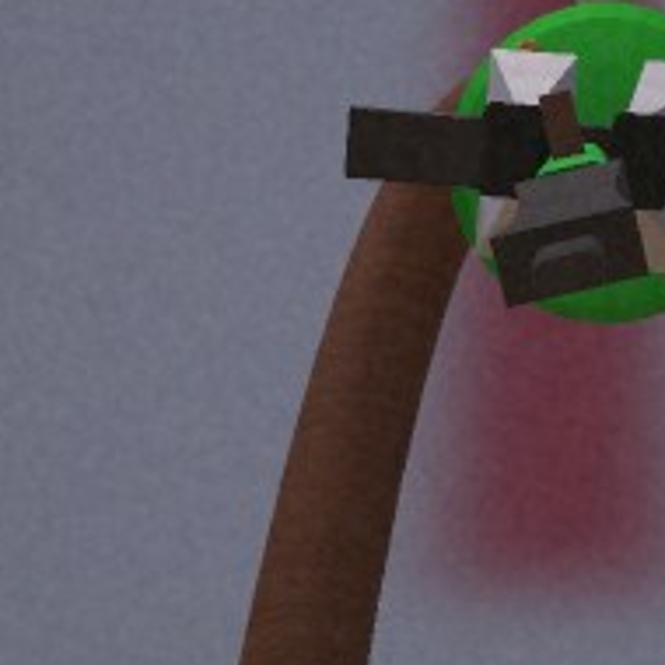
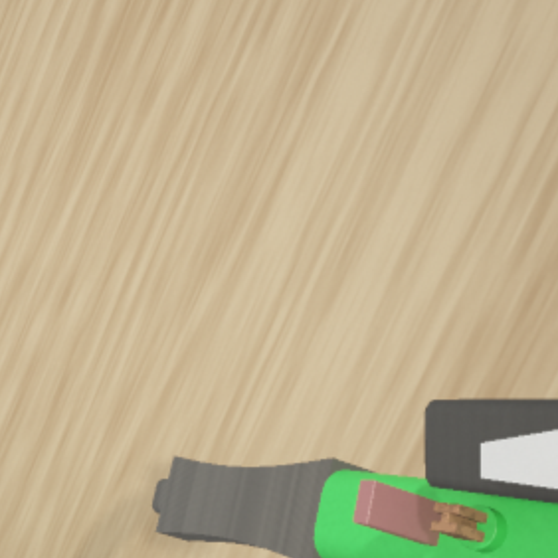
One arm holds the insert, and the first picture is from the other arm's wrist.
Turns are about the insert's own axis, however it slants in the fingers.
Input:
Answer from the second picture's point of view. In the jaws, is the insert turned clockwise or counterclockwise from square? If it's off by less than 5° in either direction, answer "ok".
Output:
clockwise

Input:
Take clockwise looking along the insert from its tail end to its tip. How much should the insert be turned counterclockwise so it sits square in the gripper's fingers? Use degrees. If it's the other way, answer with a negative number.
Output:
18
